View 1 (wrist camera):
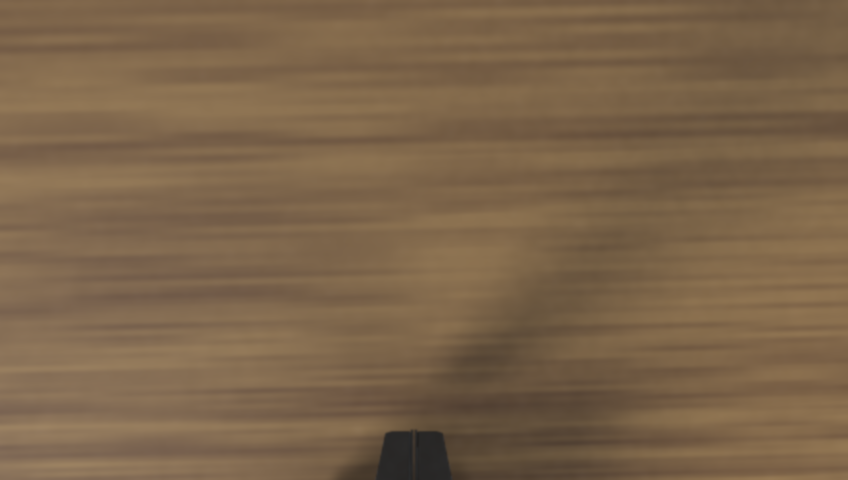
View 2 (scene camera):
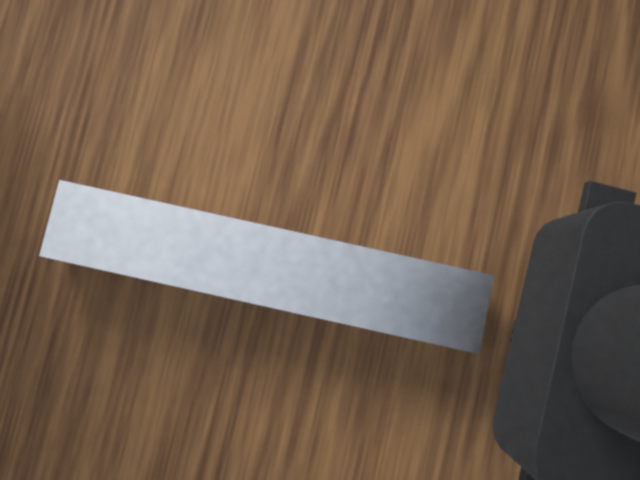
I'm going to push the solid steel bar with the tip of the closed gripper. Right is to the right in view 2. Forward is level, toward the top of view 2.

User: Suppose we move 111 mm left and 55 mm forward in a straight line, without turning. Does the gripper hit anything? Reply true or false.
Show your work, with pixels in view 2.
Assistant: Path of the gripper's tip: (516, 331) to (304, 228)
Height above the table: 9 mm to 9 mm
After 21 mm, a finger hits the solid steel bar at (483, 329).
Answer: true
